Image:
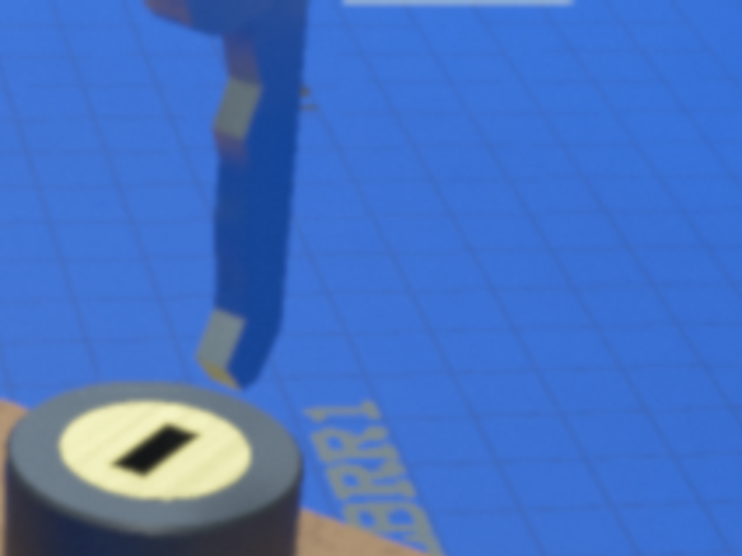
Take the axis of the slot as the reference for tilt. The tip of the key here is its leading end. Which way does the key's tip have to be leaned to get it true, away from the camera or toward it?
Toward
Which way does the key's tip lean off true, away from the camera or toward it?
Away
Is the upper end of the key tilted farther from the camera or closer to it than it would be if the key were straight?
closer
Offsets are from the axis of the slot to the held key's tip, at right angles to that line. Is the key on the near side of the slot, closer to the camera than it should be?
Yes
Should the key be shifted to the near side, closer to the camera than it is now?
No
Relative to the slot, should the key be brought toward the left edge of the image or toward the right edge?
It should be brought toward the left edge.
